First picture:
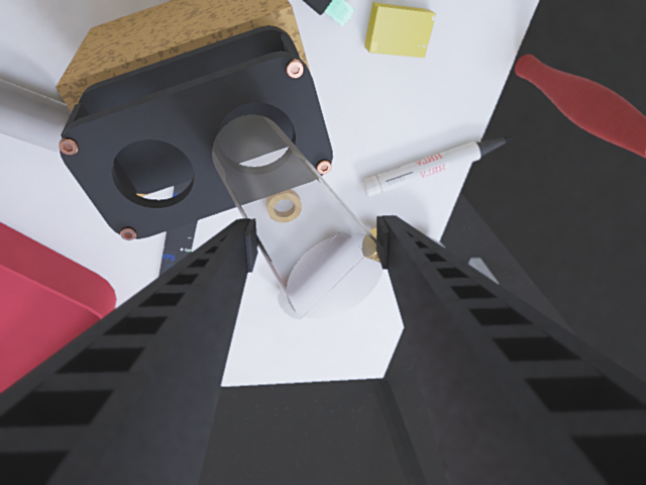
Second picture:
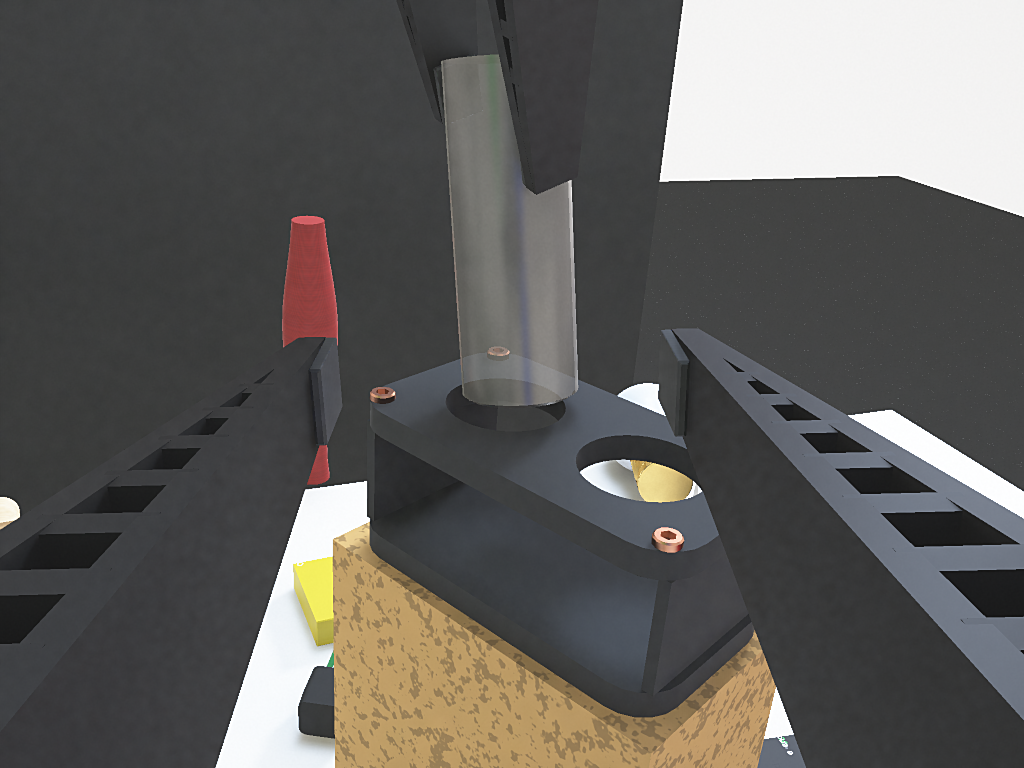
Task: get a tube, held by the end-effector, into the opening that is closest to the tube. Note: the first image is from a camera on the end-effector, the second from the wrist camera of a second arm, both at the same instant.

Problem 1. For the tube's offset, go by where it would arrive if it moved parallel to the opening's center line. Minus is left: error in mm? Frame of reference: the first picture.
-3.8 mm
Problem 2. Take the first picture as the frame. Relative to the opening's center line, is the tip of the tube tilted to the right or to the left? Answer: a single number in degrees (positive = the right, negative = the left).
-12
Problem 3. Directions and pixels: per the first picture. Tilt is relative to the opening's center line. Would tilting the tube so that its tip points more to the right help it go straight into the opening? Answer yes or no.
yes
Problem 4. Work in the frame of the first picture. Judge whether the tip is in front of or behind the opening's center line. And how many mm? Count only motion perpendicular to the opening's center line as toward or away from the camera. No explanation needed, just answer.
1.3 mm behind
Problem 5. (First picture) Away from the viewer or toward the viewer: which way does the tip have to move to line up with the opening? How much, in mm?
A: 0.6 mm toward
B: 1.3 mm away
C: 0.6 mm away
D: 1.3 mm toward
D
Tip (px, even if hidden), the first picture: (248, 150)
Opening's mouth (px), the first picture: (257, 140)
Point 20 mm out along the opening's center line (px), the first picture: (262, 165)
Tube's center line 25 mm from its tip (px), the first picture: (270, 180)
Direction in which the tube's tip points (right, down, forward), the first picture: [-0.41, -0.56, 0.72]
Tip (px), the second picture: (520, 393)
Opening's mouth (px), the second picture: (505, 403)
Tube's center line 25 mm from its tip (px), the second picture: (515, 294)
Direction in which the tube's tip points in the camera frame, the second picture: [0.05, 0.97, 0.26]
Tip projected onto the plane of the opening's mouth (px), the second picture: (519, 408)
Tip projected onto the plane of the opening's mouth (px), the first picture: (248, 145)
